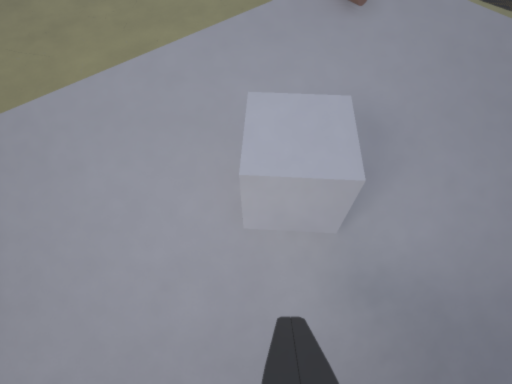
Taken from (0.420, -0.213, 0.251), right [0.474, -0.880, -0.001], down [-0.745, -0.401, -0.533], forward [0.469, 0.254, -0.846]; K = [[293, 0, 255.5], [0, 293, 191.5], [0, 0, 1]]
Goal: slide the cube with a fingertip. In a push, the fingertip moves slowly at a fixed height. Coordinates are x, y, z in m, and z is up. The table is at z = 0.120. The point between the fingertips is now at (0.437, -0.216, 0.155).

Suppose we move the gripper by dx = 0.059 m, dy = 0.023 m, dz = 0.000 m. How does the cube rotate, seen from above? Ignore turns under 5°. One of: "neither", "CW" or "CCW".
neither
